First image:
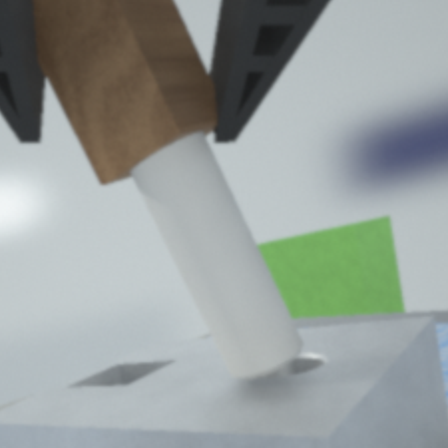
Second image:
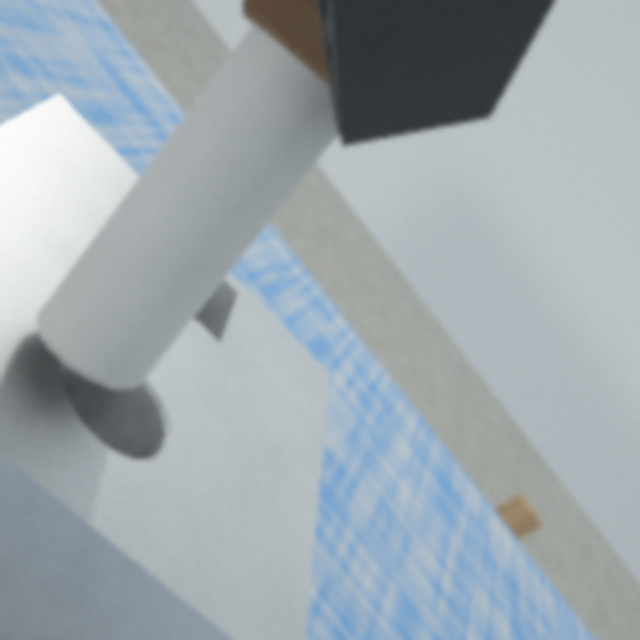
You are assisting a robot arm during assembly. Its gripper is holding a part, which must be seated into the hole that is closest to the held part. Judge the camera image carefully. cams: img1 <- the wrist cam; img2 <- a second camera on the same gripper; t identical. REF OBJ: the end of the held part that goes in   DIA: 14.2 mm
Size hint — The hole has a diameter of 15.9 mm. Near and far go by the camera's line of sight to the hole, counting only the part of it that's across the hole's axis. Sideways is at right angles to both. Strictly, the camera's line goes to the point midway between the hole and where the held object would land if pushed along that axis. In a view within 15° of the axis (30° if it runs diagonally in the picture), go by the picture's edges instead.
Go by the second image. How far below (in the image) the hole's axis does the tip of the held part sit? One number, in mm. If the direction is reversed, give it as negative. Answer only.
-6.9
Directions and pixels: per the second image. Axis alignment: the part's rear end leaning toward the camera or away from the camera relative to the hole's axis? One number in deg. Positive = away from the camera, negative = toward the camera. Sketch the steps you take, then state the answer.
If it were straight, the part would be seen about 58° from end-on
It's seen about 68° from end-on
Its rear end leans 68 - 58 = 10° away from the camera, so its tip points toward the camera
Answer: 10
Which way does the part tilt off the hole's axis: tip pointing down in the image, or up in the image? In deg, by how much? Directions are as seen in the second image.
down, 12 deg
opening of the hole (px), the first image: (281, 365)
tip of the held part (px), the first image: (268, 363)
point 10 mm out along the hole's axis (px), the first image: (272, 315)
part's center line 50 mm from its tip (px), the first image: (144, 108)
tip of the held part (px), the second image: (86, 354)
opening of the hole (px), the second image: (119, 402)
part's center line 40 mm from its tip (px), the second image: (296, 81)
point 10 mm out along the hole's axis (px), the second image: (176, 356)
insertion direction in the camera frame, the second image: [-0.77, 0.56, 0.30]
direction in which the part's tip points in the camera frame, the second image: [-0.64, 0.75, 0.18]
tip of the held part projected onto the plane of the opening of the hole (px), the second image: (72, 366)
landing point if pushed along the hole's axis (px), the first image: (270, 376)
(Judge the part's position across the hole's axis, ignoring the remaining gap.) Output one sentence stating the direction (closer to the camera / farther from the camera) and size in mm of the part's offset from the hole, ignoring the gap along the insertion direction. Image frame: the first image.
The part is 6.9 mm closer to the camera.
